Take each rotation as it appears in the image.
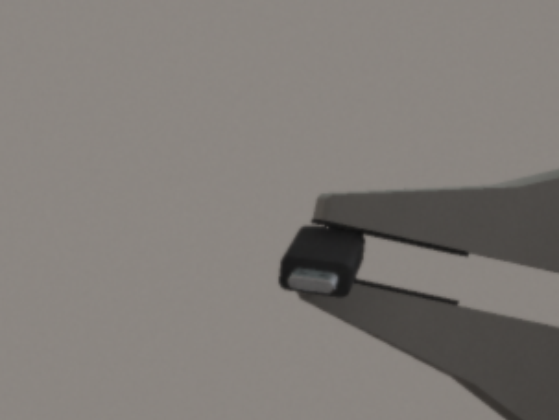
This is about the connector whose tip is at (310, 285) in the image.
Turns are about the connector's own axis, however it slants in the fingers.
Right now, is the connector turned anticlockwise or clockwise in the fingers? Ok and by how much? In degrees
Anticlockwise, 5 degrees
